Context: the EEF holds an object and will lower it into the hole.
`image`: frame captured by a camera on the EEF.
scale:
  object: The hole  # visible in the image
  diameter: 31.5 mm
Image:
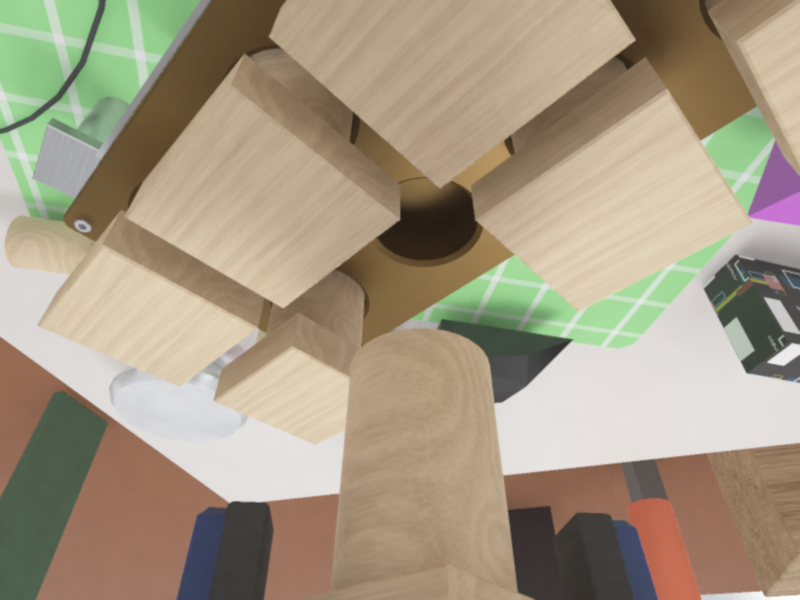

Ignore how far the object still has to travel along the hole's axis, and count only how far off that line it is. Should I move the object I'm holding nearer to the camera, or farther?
I should move it farther.

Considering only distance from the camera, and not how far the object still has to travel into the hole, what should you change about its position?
Move it farther from the camera

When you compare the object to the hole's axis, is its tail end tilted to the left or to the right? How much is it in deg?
Left, 0.3°

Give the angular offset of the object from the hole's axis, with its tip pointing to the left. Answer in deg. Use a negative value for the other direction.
-0.3
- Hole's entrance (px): [425, 225]
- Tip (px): [419, 372]
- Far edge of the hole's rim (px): [426, 263]
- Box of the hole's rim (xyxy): [372, 181, 478, 263]
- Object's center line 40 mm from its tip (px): [422, 567]
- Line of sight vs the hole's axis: 40.4°
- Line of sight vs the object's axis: 55.1°
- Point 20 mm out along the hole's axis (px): [427, 274]
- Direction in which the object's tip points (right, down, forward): [0.02, -0.74, 0.68]
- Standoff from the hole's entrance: 54.8 mm
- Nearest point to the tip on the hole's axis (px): [431, 383]
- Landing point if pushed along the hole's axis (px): [416, 213]
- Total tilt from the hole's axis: 0.9°
